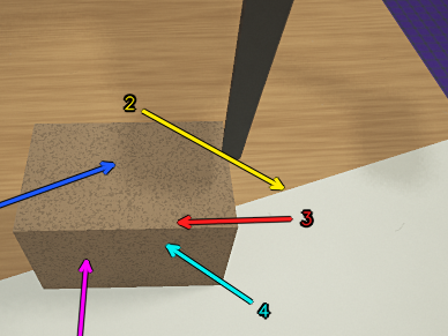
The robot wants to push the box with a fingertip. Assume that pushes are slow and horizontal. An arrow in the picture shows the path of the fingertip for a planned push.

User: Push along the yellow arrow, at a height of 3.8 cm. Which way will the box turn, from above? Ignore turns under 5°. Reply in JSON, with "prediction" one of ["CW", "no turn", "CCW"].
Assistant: {"prediction": "CW"}
